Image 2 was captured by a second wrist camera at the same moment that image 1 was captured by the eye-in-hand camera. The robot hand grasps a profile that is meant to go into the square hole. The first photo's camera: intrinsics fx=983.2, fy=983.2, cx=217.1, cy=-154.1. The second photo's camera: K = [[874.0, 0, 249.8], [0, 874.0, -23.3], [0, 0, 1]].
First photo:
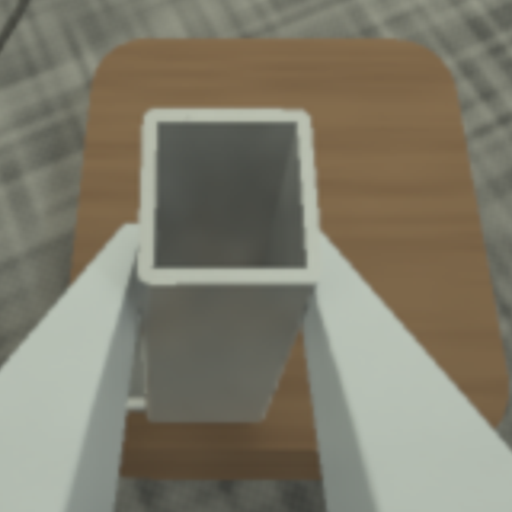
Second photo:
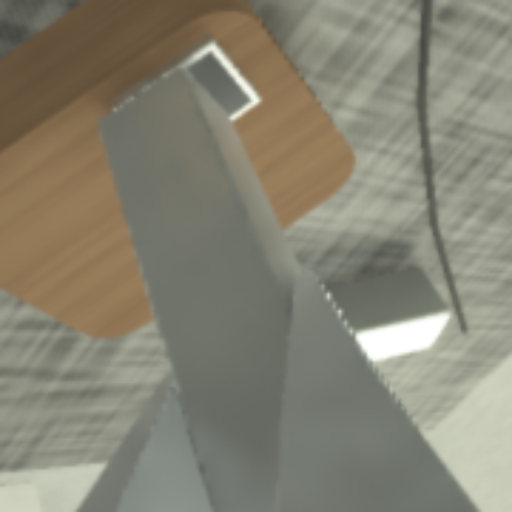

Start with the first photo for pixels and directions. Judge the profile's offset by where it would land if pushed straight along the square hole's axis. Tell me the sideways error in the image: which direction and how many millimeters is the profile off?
Right, 4.6 mm
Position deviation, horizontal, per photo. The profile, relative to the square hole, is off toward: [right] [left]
Right
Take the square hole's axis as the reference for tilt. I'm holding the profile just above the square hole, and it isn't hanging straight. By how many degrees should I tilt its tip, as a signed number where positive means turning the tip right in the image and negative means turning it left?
2°
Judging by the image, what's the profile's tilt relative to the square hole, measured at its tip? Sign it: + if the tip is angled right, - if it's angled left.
-2°
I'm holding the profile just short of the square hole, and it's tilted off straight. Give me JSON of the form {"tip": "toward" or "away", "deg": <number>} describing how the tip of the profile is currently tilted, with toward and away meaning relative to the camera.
{"tip": "away", "deg": 4}
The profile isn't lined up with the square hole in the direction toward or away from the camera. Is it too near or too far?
Too near
